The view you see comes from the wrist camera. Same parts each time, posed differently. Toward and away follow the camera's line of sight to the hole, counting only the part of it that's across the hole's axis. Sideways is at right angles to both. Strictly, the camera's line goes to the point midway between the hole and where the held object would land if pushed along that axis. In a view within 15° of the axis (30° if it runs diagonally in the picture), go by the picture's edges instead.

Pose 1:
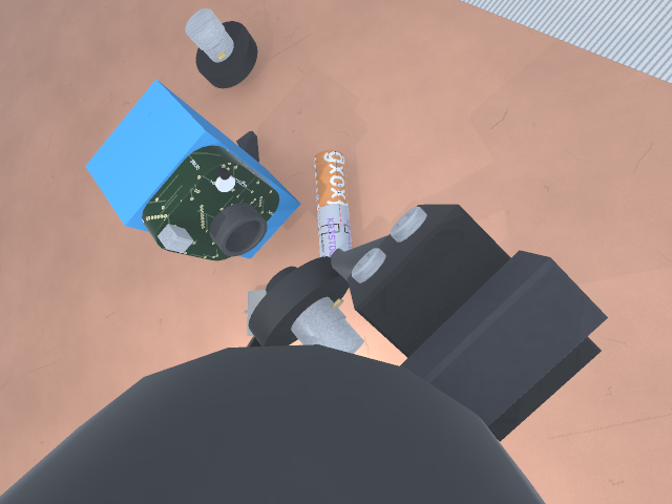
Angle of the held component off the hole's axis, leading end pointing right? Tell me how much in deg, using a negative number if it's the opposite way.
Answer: 0
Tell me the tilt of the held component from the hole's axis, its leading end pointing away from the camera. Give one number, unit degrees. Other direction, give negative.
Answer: 0

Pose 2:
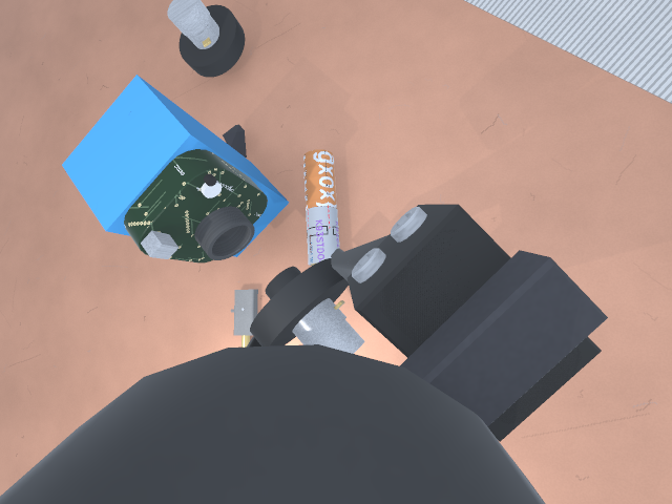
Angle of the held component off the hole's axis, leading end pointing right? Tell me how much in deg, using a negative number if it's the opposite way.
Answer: -1
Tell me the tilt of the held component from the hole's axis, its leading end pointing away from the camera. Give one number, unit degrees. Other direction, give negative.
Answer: -2

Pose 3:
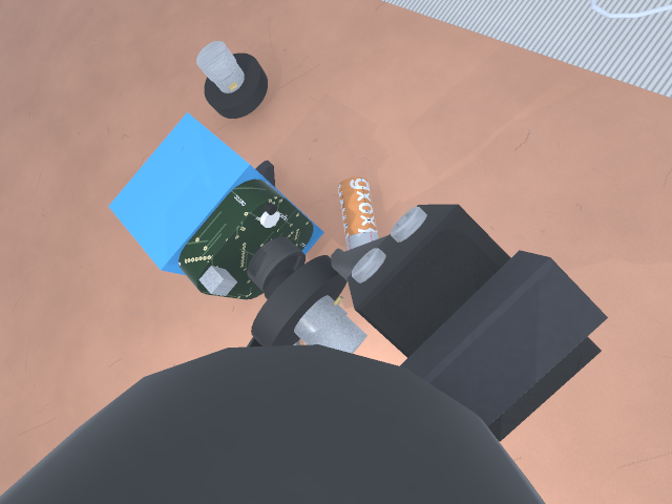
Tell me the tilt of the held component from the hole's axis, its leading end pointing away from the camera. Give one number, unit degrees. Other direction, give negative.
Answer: -4

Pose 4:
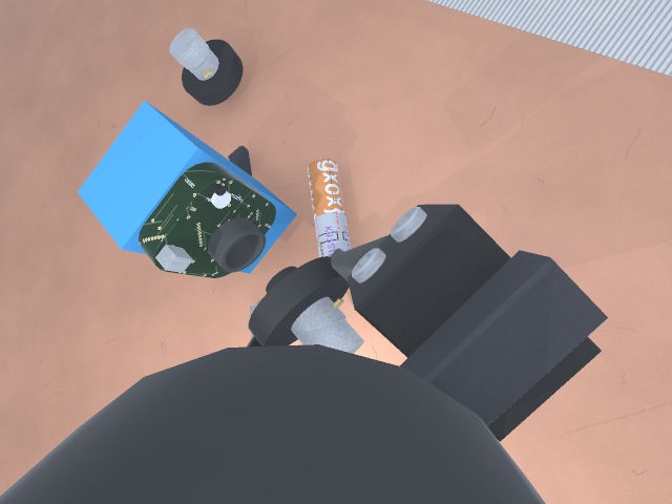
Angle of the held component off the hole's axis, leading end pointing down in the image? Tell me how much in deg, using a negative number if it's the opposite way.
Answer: -4

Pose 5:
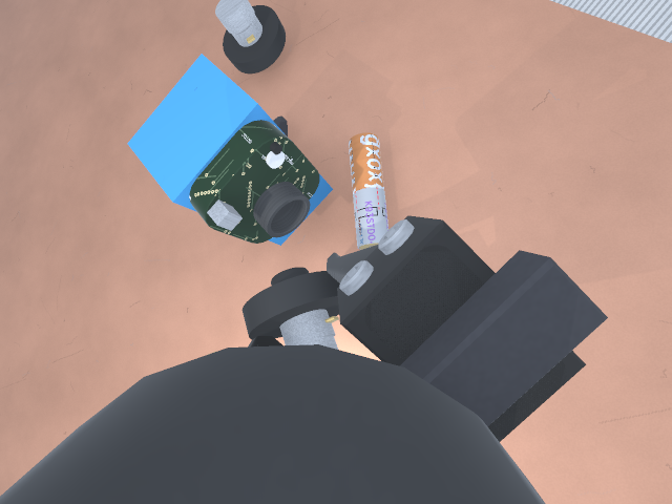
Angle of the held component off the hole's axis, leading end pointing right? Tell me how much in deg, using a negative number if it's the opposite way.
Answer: 21

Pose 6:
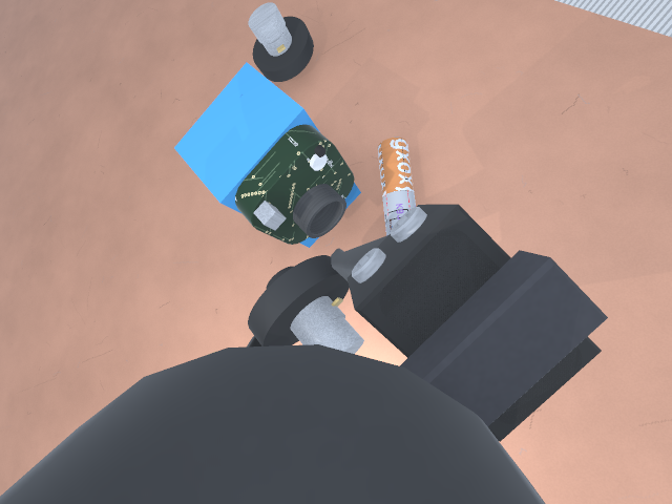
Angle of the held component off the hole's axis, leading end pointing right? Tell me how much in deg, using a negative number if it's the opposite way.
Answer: -1
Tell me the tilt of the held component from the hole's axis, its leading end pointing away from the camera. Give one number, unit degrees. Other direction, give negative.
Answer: 2

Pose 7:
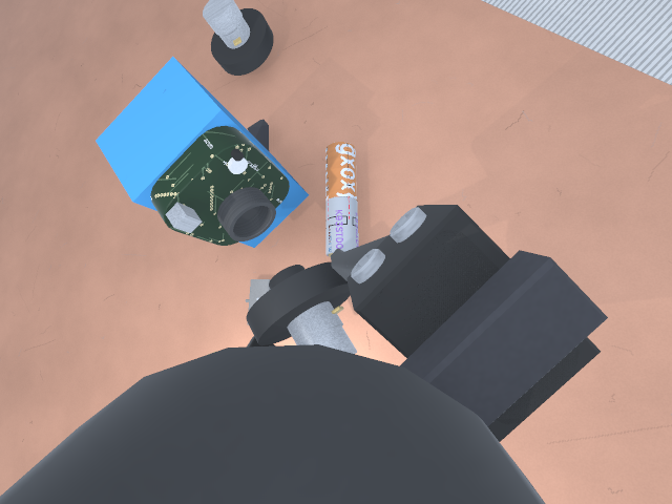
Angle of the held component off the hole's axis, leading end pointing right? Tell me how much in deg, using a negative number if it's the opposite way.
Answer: 7
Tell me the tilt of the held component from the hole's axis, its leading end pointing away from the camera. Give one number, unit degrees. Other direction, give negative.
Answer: -1

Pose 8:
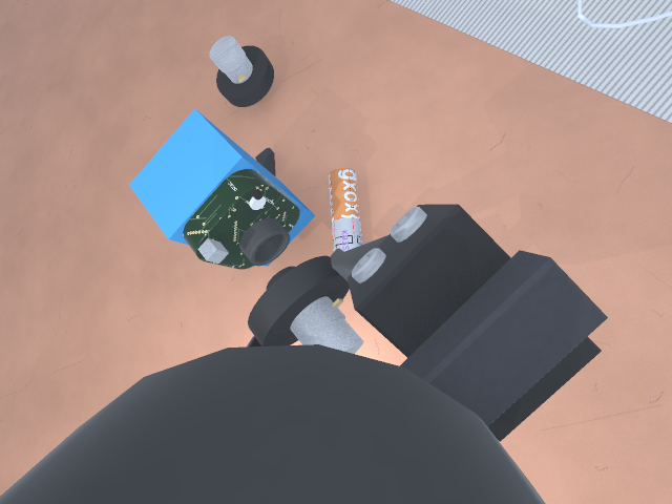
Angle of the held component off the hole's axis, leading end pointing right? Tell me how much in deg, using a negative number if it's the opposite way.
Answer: 1
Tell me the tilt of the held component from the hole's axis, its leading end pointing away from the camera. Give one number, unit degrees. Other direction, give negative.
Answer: 3
